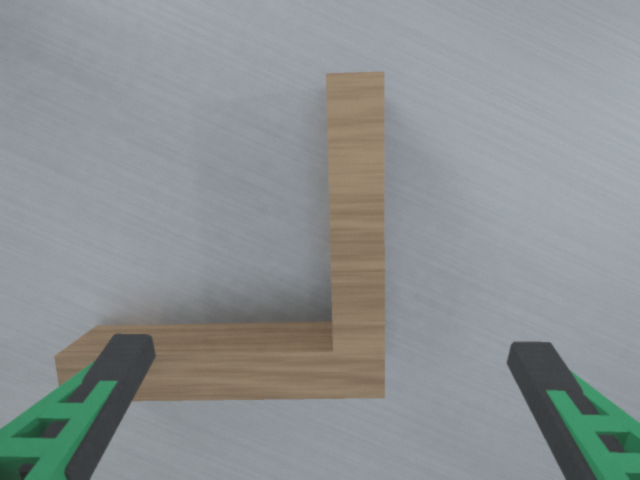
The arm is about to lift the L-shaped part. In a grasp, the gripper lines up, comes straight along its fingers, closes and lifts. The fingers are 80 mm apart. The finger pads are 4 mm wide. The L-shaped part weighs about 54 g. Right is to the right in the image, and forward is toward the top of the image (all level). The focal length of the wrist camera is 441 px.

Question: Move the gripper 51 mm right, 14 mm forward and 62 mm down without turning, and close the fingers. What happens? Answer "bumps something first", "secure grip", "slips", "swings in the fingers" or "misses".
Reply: bumps something first

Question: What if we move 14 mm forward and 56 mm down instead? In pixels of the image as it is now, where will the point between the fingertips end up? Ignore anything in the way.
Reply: (330, 241)

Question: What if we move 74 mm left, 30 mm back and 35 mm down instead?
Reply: (99, 386)

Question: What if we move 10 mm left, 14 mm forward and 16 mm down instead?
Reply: (293, 269)

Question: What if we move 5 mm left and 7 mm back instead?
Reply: (309, 378)
